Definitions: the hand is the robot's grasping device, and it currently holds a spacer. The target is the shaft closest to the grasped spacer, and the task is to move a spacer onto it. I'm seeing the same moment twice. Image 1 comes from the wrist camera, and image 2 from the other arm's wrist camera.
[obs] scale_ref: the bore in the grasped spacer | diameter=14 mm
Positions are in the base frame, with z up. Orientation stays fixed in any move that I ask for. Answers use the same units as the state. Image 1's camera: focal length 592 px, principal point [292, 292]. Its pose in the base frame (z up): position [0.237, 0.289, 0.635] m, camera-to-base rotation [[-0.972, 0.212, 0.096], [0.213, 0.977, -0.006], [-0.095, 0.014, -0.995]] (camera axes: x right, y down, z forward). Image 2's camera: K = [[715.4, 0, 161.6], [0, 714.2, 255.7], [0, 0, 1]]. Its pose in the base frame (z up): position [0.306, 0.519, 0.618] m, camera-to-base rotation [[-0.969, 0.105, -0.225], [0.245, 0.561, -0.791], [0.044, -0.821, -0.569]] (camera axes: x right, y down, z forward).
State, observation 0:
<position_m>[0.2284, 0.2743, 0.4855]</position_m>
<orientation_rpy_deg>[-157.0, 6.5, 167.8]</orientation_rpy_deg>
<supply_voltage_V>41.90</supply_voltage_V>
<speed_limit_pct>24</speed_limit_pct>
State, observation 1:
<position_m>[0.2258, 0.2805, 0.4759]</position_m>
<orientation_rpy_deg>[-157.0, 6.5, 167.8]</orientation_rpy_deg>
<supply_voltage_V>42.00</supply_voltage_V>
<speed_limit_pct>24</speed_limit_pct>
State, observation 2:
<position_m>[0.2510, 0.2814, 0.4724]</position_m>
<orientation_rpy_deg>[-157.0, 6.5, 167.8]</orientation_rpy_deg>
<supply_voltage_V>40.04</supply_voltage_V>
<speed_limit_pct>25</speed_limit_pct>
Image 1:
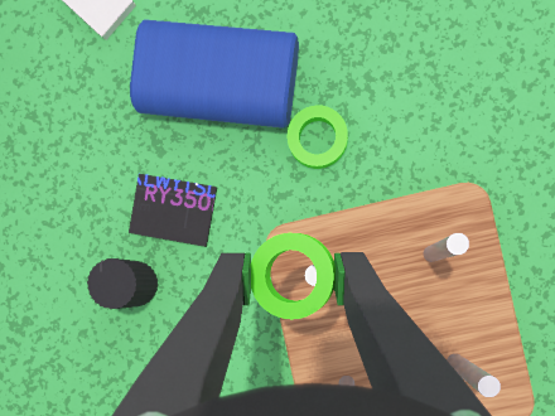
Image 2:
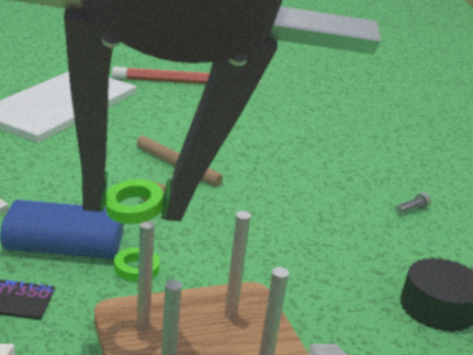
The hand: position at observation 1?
[0.2258, 0.2805, 0.4759]
